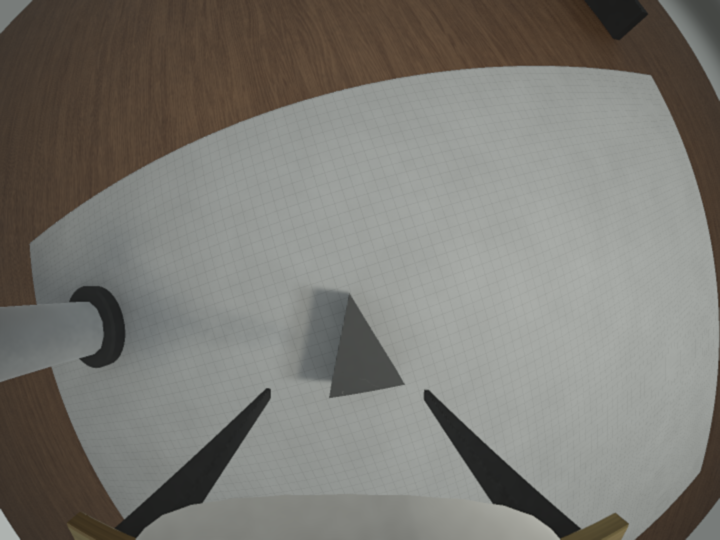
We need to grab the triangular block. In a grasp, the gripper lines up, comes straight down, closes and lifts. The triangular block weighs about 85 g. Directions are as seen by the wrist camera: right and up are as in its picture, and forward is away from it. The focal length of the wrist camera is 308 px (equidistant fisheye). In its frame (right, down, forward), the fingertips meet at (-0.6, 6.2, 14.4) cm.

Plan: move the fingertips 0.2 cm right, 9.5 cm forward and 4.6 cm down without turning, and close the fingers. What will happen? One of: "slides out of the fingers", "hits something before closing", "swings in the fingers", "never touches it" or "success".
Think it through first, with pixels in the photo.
Open fingertips: (308, 399) and (401, 399)
Their height above the table: 2.4 cm
Way in: clear.
Between the pads: nothing. They close 0.6 cm to the side of it.
Answer: never touches it
